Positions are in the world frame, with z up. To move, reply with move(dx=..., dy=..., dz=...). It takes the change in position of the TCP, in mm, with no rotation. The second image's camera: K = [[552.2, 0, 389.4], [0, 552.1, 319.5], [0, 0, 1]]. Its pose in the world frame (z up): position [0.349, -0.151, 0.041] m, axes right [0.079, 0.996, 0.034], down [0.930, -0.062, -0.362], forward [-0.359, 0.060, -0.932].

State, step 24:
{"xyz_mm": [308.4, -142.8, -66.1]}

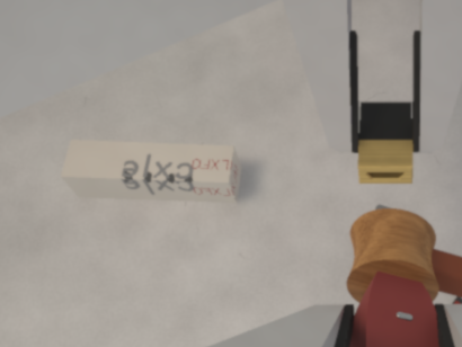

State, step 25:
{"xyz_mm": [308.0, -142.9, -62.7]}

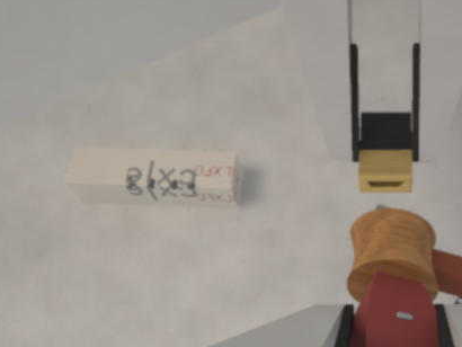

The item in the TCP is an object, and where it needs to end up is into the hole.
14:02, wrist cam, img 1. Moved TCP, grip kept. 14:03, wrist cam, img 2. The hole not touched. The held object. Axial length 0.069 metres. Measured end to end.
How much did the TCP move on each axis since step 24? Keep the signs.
[-0.4, -0.1, 3.4]
